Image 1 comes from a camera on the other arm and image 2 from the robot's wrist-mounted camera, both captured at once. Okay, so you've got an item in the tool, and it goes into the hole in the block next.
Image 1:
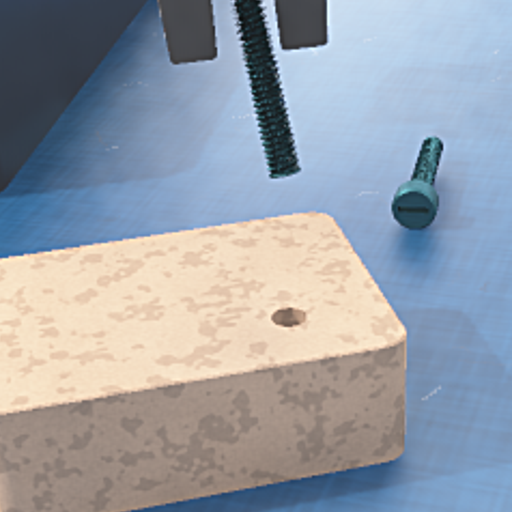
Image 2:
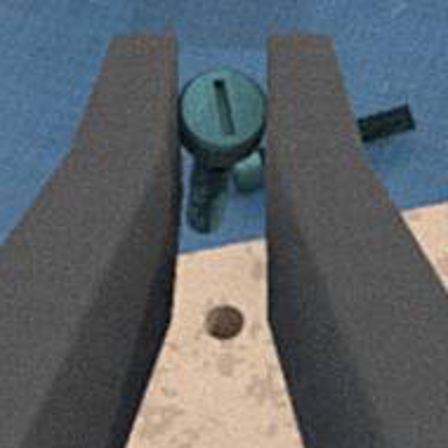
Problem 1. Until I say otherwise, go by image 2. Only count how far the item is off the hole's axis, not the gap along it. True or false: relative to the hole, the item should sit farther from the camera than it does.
False
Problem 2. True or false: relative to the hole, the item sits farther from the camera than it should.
True
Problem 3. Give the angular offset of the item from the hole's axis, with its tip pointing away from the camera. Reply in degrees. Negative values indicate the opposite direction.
17
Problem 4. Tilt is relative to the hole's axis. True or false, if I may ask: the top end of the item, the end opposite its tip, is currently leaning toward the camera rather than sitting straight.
True
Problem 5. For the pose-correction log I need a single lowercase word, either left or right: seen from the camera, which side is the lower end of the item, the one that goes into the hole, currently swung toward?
left
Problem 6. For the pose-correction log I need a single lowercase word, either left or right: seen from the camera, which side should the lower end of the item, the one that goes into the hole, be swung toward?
right
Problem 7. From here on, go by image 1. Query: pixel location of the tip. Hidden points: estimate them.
x=285, y=174
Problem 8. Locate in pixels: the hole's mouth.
x=288, y=317
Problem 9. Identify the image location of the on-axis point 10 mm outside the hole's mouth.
x=286, y=261
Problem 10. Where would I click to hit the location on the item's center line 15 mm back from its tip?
x=262, y=71
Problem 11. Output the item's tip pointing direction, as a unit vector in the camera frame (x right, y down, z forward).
[0.21, 0.91, 0.35]
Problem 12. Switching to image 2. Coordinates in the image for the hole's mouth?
x=224, y=322
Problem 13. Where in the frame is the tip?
x=204, y=217
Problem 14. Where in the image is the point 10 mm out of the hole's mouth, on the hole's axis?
x=217, y=284
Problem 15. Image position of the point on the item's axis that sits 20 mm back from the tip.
x=215, y=155
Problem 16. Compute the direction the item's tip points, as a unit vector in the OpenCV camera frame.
[-0.09, 0.39, 0.91]
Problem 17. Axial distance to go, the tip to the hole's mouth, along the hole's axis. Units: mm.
25 mm
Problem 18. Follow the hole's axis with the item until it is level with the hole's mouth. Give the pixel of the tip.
x=221, y=319
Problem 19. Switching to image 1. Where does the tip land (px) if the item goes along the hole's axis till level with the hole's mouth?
x=291, y=318
